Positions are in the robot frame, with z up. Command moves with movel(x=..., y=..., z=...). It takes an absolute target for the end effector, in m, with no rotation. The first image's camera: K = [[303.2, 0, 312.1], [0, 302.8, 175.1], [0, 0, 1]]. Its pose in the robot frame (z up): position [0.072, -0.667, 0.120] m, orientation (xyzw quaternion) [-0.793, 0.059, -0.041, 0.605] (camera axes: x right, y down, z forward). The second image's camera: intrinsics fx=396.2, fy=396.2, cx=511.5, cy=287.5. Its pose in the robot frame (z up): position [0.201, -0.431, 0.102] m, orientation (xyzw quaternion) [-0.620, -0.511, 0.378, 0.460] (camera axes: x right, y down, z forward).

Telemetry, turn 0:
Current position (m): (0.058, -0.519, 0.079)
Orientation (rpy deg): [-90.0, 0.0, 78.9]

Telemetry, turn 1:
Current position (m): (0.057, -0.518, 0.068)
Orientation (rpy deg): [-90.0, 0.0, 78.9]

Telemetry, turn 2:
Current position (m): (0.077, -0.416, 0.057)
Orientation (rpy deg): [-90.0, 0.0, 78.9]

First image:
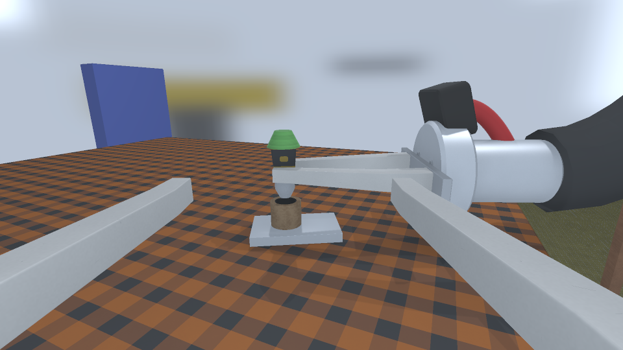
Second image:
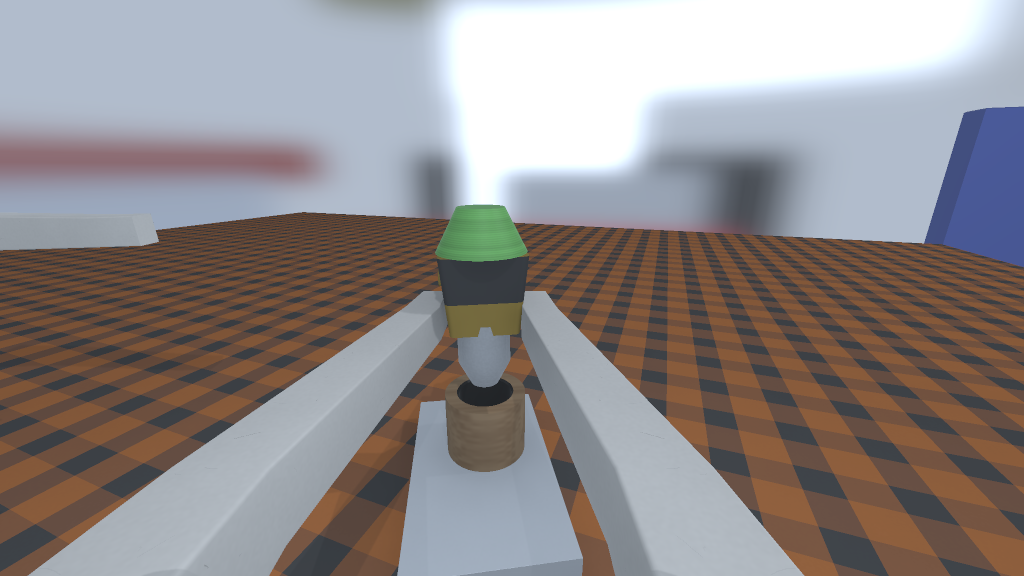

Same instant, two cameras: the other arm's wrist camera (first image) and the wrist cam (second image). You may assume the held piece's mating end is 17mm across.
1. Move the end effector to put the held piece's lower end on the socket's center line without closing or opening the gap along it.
movel(x=0.077, y=-0.416, z=0.057)
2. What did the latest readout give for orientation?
[-90.0, 0.0, 78.9]
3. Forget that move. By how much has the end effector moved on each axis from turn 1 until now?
(0.020, 0.102, -0.011)
